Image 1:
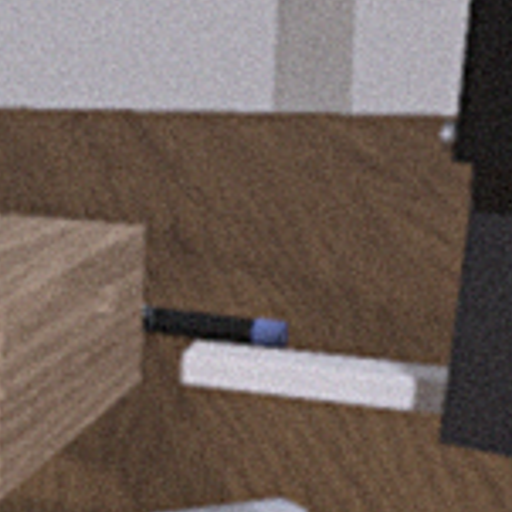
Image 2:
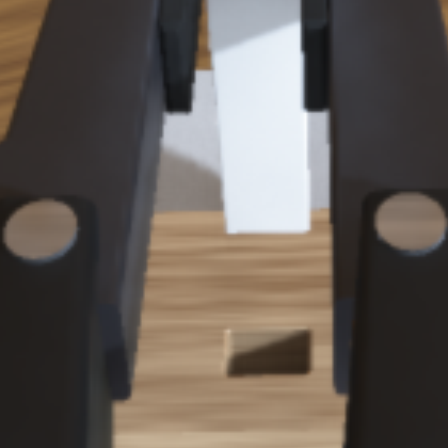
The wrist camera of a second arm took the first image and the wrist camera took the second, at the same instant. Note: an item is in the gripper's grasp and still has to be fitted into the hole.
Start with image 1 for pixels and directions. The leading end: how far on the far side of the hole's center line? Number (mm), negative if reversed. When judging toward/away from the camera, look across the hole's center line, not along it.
+1.6
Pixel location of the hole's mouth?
(105, 301)
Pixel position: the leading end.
(188, 361)
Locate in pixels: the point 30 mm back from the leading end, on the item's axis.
(387, 384)
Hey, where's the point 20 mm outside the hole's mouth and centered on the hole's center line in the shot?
(230, 314)
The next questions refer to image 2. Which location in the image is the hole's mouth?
(267, 351)
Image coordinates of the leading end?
(267, 214)
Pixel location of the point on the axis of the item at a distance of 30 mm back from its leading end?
(258, 32)
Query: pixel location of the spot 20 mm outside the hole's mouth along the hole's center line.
(262, 247)
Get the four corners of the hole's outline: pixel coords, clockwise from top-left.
(227, 330), (309, 328), (309, 372), (225, 374)
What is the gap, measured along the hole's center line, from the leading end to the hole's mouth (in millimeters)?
13.7 mm
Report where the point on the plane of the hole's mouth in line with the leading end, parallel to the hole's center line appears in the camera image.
(271, 284)
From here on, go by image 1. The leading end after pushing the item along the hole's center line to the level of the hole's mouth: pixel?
(103, 352)
